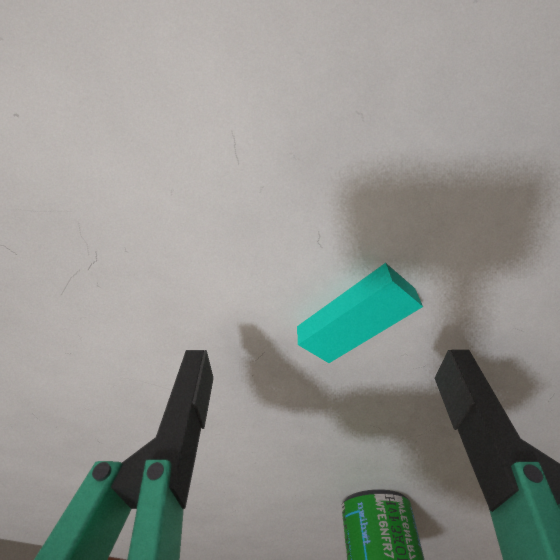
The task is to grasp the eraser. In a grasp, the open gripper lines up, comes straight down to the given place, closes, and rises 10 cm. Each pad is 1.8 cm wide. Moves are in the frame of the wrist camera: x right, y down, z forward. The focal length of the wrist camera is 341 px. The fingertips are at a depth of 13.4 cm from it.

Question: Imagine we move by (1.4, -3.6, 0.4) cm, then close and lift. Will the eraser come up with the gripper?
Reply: No.
